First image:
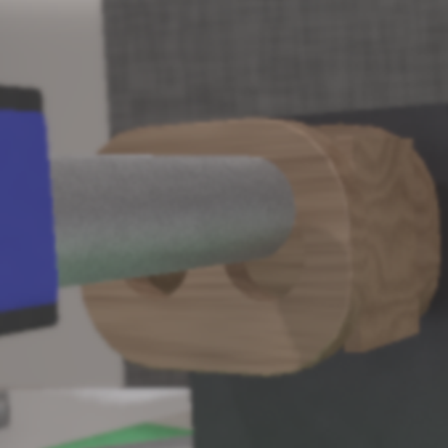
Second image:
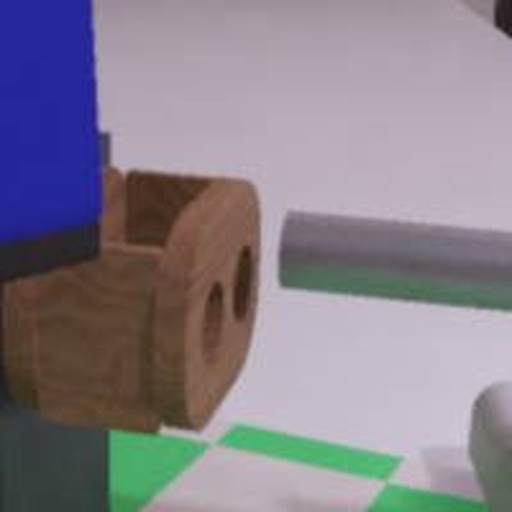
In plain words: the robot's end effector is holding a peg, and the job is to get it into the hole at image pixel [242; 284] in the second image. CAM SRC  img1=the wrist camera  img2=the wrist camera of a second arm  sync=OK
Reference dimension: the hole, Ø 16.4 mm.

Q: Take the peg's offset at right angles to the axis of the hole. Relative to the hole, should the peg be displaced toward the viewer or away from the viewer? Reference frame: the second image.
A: Toward the viewer
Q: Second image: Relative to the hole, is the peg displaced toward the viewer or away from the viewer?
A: Away from the viewer
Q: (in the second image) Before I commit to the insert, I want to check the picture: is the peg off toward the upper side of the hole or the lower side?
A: It's off toward the upper side in the picture.
